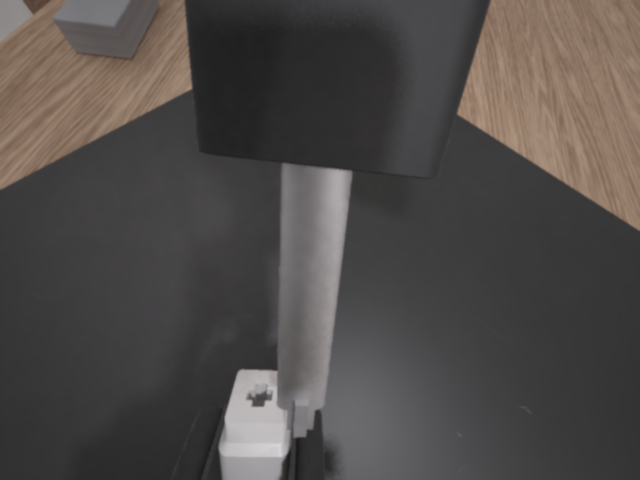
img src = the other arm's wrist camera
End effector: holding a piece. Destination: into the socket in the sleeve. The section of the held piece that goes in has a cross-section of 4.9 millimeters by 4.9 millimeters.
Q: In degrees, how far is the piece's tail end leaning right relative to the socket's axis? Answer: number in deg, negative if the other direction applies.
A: -1

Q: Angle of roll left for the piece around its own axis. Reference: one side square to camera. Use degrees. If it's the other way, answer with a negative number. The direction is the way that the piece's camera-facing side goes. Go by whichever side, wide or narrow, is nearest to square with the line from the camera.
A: -4

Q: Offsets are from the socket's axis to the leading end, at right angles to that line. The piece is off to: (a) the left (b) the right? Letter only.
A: b

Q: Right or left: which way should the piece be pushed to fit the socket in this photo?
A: It should be pushed to the left.

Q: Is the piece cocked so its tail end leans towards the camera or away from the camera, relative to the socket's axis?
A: away

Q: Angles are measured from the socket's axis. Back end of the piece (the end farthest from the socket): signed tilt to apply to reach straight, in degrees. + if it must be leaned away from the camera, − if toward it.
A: -2°

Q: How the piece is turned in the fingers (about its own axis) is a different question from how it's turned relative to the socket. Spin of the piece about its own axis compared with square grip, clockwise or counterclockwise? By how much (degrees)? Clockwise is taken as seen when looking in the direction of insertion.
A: 5° counterclockwise

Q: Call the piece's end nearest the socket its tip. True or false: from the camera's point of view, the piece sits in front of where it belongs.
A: True

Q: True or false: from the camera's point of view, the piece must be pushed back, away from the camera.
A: True
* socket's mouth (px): (259,394)
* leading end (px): (299,423)
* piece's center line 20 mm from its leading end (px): (305,341)
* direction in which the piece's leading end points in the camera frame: [-0.08, 0.92, 0.38]
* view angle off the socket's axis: 35°
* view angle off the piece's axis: 32°

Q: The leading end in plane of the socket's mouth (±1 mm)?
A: yes
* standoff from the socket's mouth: 0 mm
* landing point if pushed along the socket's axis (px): (299,424)
